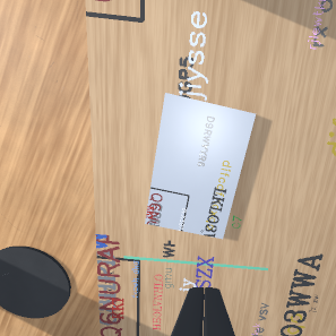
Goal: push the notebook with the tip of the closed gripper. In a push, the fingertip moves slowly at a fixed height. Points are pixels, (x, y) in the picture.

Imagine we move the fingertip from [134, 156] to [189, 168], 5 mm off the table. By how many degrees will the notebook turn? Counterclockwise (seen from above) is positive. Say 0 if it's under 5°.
0
